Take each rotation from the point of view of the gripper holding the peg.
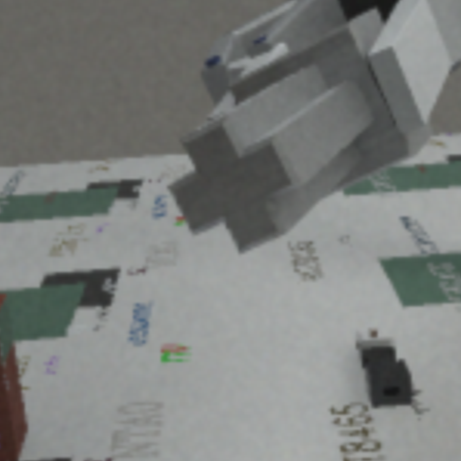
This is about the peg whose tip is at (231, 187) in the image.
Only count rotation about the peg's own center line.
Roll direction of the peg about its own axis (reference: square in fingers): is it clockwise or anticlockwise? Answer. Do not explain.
clockwise
